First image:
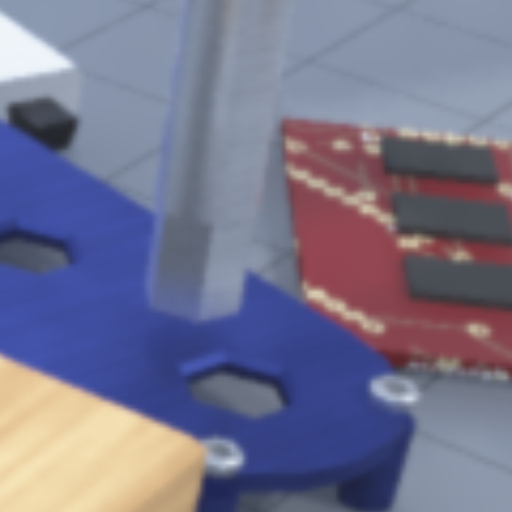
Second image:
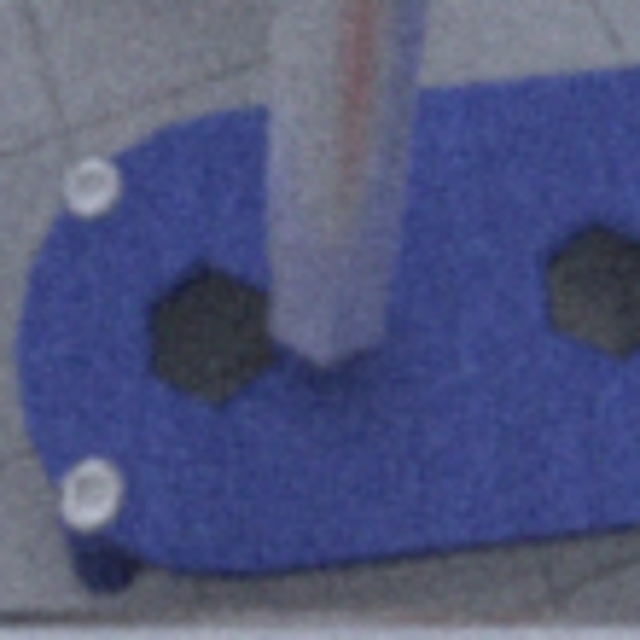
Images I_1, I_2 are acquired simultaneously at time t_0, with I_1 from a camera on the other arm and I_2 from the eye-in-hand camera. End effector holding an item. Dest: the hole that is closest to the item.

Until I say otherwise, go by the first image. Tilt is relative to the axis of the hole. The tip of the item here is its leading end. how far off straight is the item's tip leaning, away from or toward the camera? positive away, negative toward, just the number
-2°

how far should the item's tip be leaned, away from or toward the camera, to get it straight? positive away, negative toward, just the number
+2°

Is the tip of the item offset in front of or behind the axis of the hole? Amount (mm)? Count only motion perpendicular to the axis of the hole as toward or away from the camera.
Behind, 5.9 mm

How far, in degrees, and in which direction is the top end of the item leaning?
3° to the left

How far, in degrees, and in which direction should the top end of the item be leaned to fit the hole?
3° to the right

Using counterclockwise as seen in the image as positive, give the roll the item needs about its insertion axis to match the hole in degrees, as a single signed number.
6
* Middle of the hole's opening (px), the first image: (239, 383)
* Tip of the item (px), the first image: (190, 304)
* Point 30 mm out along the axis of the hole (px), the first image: (313, 69)
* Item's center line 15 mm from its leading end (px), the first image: (214, 149)
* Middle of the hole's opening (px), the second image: (213, 328)
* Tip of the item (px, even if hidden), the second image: (326, 305)
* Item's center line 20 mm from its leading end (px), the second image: (339, 160)
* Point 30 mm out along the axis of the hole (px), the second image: (183, 113)
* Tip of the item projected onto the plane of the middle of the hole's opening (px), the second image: (328, 328)
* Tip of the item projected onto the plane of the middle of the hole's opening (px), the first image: (183, 339)
